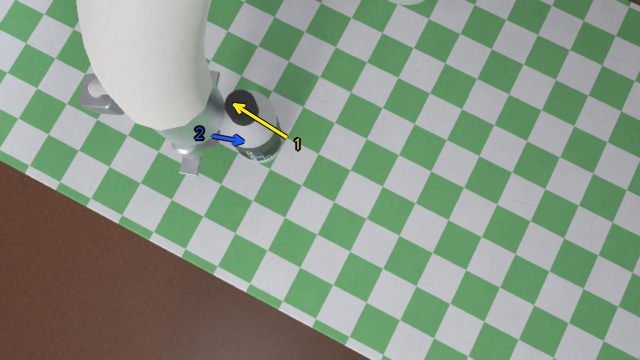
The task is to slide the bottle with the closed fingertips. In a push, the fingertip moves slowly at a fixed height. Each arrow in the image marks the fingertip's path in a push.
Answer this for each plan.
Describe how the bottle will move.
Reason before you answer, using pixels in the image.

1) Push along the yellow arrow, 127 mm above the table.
Center of mass: (252, 127)
Path: (286, 136) to (234, 104)
The push is 127 mm up, and the edge of the base is 27 mm past the center of mass.
Tipping takes table friction over about 0.2, and most tables have more.
Answer: It starts to tip over.
